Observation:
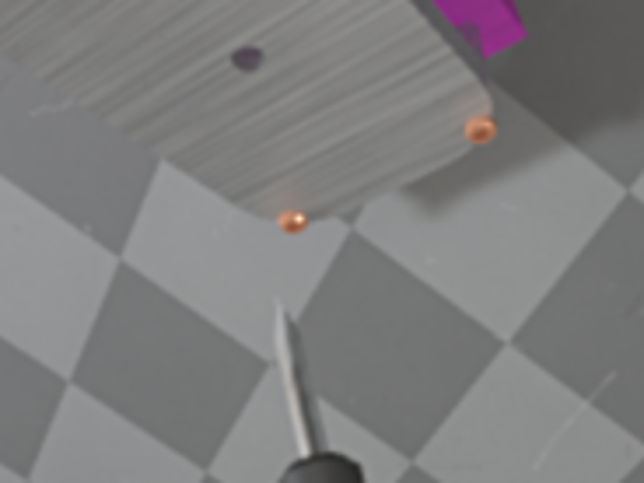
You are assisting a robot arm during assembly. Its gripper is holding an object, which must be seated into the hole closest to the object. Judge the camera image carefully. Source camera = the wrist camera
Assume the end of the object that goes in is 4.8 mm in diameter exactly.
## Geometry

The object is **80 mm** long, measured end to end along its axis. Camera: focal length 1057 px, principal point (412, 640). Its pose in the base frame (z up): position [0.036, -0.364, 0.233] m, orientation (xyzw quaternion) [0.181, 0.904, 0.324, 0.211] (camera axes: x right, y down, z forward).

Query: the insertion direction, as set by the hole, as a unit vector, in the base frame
[0.00, -0.68, -0.73]

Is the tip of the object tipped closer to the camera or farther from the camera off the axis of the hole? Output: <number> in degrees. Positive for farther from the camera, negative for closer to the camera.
0

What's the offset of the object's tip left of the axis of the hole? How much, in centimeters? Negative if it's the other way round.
-0.03

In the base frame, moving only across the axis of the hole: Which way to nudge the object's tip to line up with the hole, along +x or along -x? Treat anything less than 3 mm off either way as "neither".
neither

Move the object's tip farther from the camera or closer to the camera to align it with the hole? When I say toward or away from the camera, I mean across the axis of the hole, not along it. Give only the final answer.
closer

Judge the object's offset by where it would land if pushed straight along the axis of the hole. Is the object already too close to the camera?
No

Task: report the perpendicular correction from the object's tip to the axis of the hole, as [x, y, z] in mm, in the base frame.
[-1.8, -2.1, 2.0]

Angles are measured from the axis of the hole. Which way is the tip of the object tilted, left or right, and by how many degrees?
Left, 7 degrees

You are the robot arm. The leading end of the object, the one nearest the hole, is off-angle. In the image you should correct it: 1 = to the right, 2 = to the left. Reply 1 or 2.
1

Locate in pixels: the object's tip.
(276, 298)

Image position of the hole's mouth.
(248, 59)

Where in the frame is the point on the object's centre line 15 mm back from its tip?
(298, 388)

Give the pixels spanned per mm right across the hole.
6.4

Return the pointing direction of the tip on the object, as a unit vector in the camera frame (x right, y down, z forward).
[-0.24, -0.96, 0.16]

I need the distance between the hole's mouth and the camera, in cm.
19.1 cm

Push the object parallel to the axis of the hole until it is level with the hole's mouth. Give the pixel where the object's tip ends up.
(252, 74)

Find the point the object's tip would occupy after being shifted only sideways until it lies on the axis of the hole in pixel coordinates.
(273, 287)

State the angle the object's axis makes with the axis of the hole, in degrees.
7
